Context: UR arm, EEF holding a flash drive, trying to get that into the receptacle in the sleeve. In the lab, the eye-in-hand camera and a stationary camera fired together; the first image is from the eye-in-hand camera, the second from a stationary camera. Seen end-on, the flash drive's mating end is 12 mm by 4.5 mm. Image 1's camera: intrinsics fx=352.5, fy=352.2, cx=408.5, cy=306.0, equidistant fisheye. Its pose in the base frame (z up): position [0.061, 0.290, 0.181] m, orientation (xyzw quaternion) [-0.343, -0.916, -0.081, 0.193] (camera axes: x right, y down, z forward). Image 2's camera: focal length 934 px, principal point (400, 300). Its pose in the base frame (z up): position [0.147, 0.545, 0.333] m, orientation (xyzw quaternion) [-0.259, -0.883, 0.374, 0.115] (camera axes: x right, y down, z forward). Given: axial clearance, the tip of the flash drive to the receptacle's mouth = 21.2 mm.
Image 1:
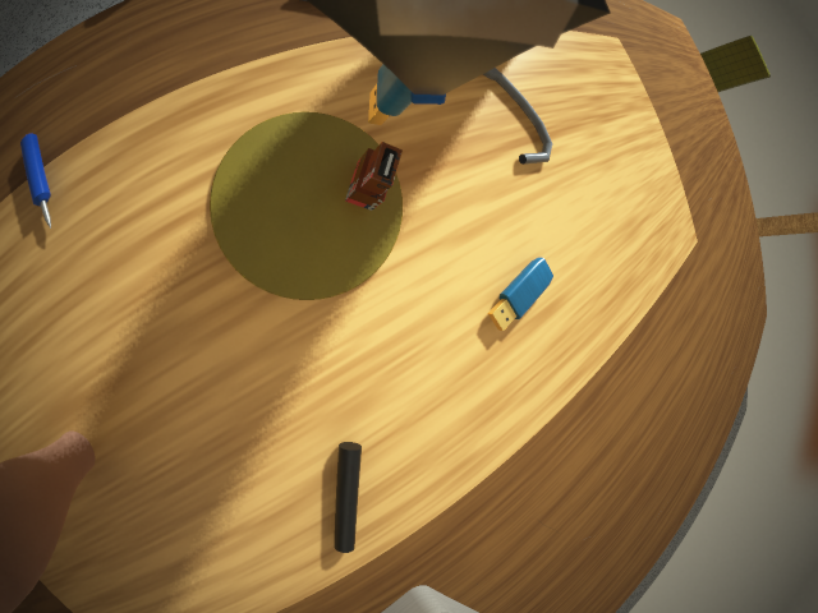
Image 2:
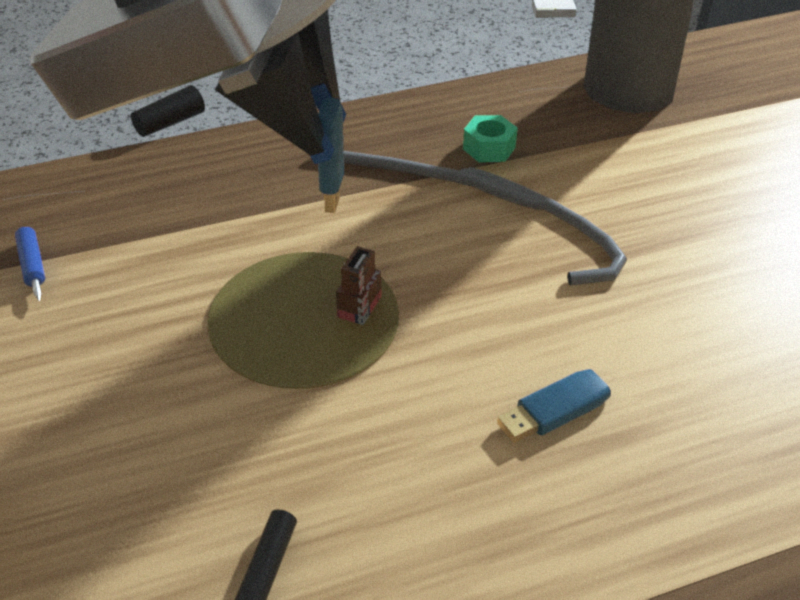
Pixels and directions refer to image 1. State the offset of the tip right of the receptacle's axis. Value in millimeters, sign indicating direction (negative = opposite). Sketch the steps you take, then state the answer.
Tip at (375, 108), receptacle at (387, 162)
Gap along the axis ≈ 21.2 mm
Pushed straight in, it lands at (356, 135)
Its miss has a component of 31.6 px left
Scale that way ≈ 2.56 px/mm
Offset = 31.6 / 2.56 = 12.3 mm
=> -12.3
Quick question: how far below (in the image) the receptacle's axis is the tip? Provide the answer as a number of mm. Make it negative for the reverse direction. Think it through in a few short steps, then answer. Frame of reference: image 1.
Tip at (375, 108), receptacle at (387, 162)
Gap along the axis ≈ 21.2 mm
Pushed straight in, it lands at (356, 135)
Its miss has a component of 22.9 px up in the image
Scale that way ≈ 2.36 px/mm
Offset = 22.9 / 2.36 = 9.7 mm
=> -9.7
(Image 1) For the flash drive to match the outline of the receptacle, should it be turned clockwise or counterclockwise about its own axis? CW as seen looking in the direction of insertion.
clockwise
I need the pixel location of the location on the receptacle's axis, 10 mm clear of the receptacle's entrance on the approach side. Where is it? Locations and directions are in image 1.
(397, 153)
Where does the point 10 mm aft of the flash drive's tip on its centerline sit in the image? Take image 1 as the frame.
(387, 94)
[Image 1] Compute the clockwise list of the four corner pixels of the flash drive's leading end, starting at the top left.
(369, 92), (382, 95), (381, 125), (367, 123)
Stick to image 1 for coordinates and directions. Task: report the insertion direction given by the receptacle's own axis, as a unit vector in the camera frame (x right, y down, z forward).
[-0.41, -0.02, 0.91]
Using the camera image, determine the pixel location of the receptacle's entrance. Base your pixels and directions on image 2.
(358, 259)
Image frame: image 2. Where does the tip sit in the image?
(332, 204)
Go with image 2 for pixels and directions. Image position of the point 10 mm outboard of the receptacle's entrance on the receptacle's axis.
(357, 241)
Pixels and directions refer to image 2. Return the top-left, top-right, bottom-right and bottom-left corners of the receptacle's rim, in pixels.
(358, 248), (369, 251), (357, 269), (346, 266)
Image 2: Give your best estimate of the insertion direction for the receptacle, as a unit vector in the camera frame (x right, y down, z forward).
[-0.01, 0.72, 0.69]
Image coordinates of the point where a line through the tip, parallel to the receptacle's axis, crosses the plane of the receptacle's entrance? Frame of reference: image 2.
(334, 241)
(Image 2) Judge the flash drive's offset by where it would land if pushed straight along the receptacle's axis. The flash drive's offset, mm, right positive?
-10.1 mm
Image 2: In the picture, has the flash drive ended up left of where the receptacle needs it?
Yes
